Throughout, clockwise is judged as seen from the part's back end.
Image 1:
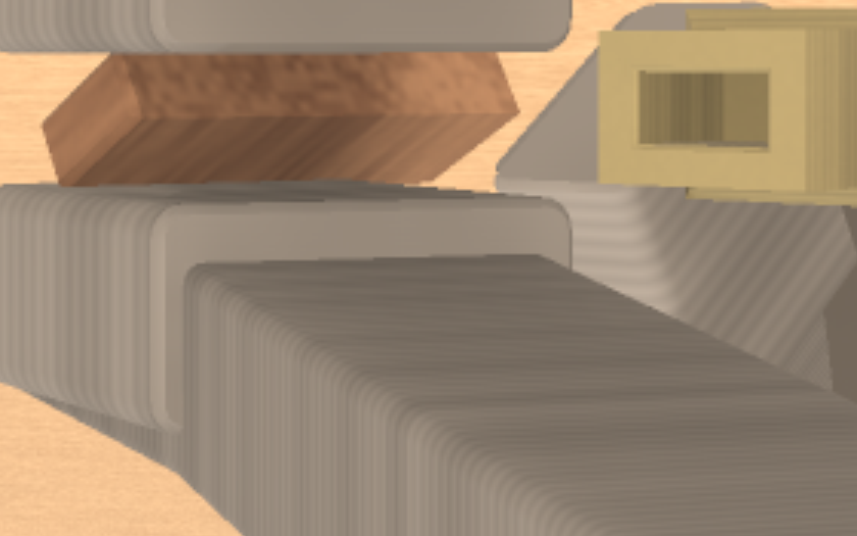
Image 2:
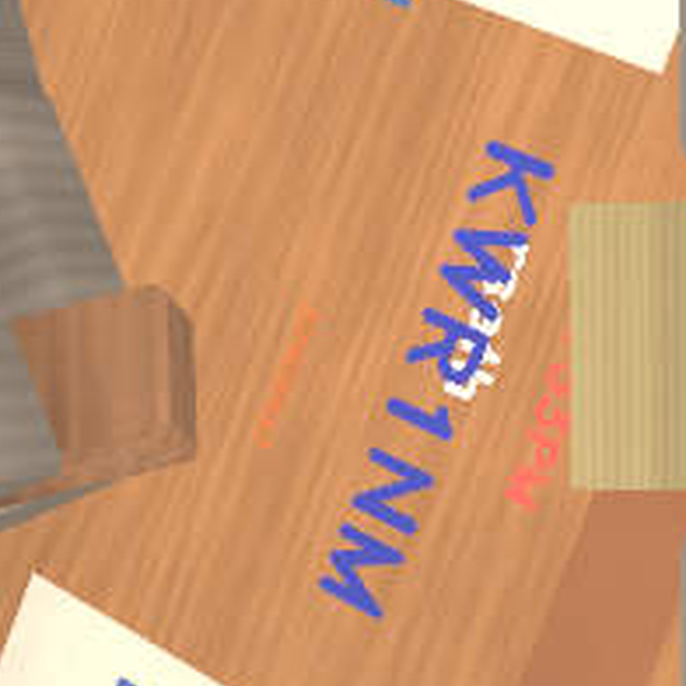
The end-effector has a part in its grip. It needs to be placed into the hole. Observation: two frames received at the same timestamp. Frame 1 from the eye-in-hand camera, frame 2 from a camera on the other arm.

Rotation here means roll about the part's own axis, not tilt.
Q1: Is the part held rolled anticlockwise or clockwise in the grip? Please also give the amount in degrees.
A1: 29° anticlockwise
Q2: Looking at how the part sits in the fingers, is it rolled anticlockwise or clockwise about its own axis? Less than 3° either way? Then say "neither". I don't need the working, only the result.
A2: Anticlockwise
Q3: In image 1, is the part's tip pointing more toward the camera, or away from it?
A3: Away
